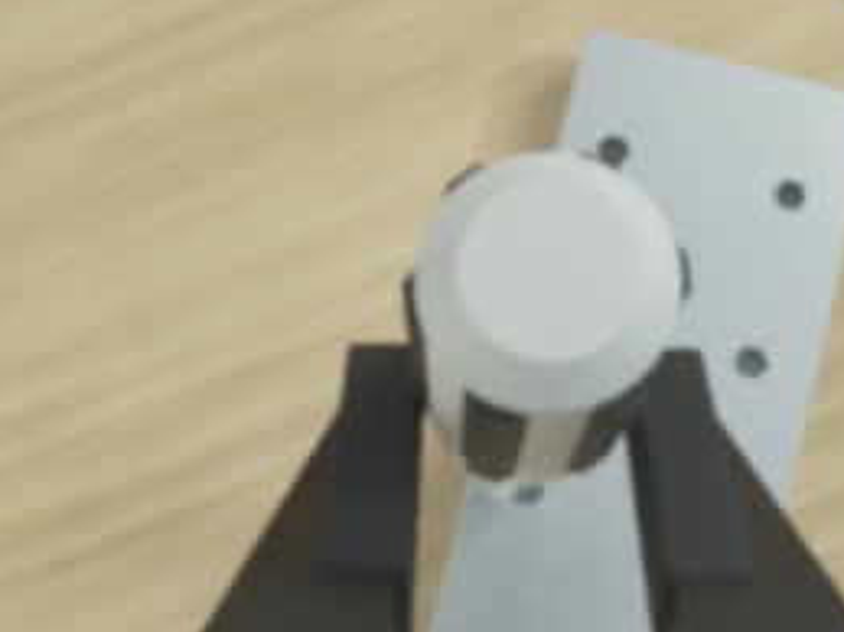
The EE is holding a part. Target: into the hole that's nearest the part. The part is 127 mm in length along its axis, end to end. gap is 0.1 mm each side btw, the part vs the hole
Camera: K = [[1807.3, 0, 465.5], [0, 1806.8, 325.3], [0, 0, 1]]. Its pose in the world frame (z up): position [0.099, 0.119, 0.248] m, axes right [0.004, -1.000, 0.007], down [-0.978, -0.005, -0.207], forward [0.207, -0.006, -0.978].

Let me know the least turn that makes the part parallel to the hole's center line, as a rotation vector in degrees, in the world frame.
[0, 0, 0]
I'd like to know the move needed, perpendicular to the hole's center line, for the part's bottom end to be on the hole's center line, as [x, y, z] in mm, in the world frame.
[-0.3, -3.4, 0.0]
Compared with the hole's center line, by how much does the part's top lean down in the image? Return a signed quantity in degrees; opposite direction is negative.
0
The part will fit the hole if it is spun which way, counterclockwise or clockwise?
clockwise
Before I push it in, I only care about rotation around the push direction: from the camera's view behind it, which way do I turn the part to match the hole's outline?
Clockwise
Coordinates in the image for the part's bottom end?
x=502, y=486
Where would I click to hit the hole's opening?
x=526, y=489
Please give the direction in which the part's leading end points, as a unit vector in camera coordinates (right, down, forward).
[-0.01, 0.21, 0.98]
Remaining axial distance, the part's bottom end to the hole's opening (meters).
Hard to tell from nearly end-on: about 0.000 to 0.015 m. A look from the side would settle it.
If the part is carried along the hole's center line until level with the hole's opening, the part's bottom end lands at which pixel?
x=502, y=486
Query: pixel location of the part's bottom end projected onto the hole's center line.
x=526, y=489
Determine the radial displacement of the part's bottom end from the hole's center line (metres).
0.003 m
